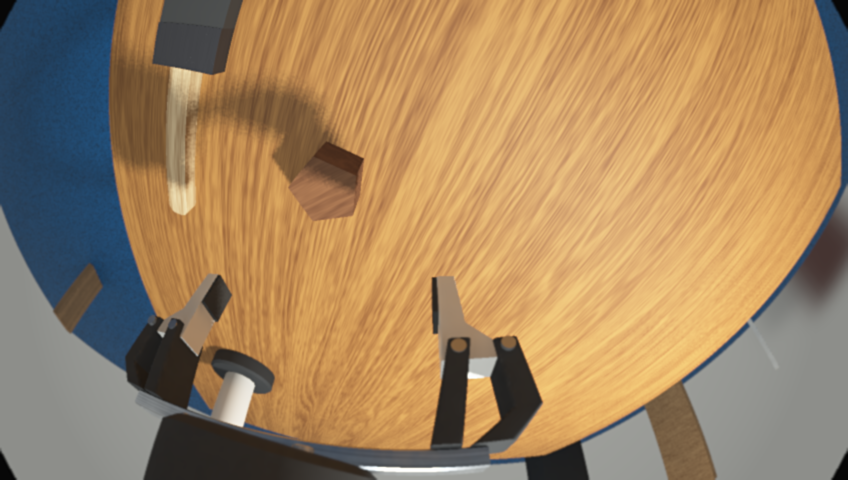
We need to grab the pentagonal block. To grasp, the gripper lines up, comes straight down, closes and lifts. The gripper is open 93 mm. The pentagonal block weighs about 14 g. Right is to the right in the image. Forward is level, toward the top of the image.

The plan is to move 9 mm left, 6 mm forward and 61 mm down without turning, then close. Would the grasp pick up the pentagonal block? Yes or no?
Yes

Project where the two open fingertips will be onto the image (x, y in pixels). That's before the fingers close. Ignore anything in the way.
(258, 204) and (411, 197)

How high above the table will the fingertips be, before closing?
15 mm

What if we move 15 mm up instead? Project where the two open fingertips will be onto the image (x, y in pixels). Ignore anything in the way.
(212, 309) and (432, 319)

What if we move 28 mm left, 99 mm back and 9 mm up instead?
(256, 390) and (384, 404)

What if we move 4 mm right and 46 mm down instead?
(268, 227) and (435, 222)

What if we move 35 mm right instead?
(291, 288) and (517, 286)
